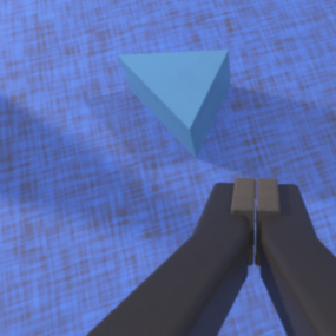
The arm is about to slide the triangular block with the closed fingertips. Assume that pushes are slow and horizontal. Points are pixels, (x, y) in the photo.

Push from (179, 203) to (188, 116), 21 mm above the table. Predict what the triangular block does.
It slides, and turns counterclockwise by about 15° (seen from above).
